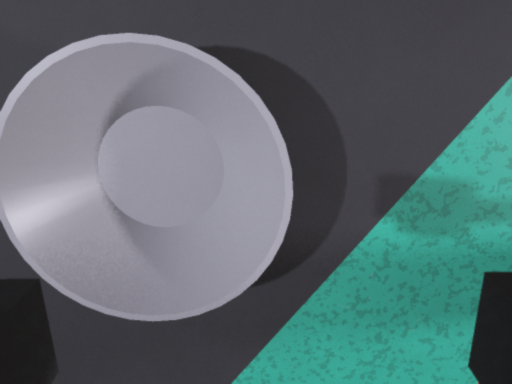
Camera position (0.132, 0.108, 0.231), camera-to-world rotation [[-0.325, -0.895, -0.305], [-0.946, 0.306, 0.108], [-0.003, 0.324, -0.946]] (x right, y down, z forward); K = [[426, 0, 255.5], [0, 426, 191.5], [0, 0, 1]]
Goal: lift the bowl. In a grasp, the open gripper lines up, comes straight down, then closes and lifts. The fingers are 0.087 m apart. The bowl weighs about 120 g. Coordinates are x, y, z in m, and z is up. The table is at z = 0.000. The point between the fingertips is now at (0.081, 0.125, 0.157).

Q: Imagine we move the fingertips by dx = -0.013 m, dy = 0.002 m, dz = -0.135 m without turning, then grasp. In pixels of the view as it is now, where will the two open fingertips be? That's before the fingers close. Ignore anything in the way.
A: (180, 182) and (348, 179)

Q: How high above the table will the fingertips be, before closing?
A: 0.021 m

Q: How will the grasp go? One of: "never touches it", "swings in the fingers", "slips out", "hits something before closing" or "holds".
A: swings in the fingers

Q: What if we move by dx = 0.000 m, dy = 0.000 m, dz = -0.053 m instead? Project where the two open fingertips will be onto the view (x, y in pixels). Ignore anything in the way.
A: (125, 223) and (394, 219)
